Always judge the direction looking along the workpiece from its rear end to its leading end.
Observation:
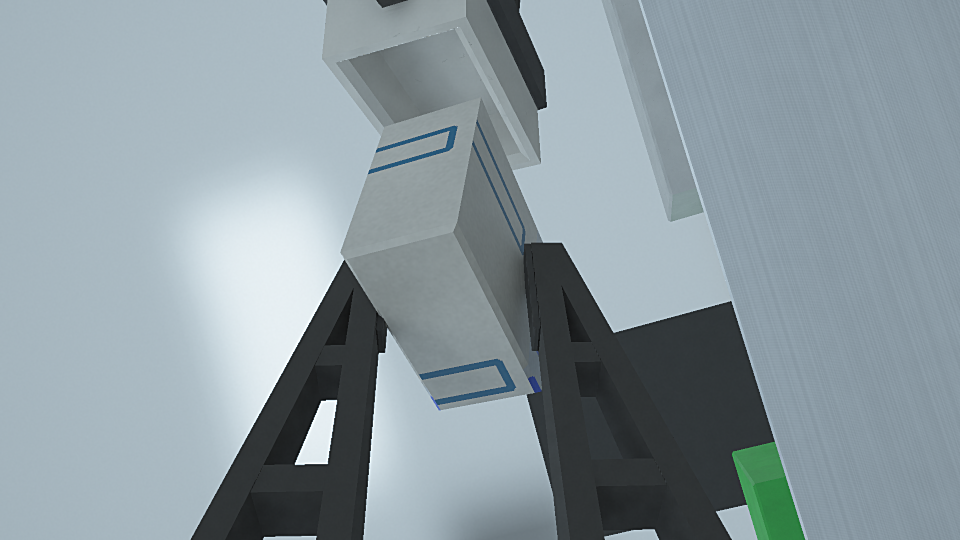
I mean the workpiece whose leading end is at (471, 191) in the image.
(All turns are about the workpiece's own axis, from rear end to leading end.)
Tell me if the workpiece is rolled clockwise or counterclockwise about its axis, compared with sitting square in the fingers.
Counterclockwise
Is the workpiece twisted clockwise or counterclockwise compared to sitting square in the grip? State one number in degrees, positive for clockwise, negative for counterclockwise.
-22
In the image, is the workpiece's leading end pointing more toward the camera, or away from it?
Away
